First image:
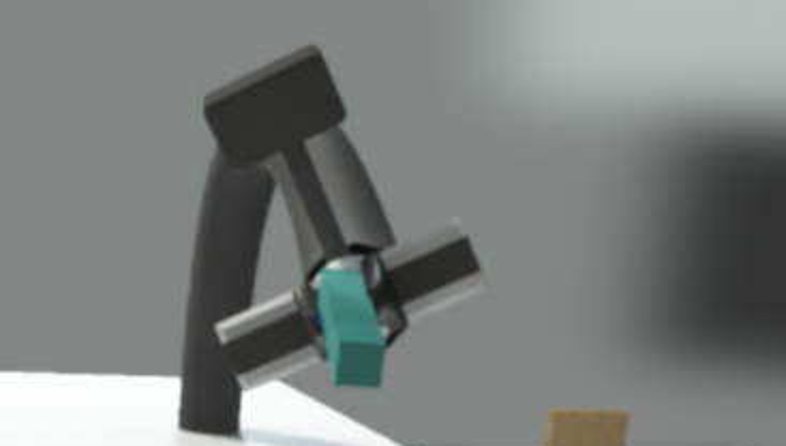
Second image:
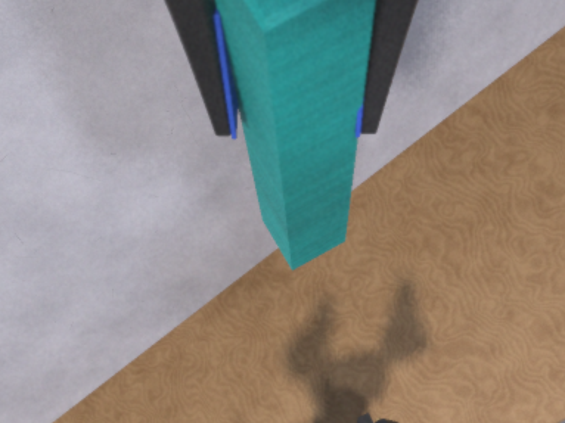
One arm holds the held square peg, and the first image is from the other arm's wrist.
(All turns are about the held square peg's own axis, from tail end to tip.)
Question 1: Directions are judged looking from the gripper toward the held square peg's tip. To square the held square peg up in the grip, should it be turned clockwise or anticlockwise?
Clockwise
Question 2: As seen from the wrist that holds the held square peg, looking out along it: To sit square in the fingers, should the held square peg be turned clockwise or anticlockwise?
Clockwise
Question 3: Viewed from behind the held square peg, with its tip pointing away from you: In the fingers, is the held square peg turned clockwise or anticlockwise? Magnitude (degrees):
Anticlockwise, 29°
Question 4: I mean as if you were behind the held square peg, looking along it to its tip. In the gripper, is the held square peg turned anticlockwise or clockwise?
Anticlockwise
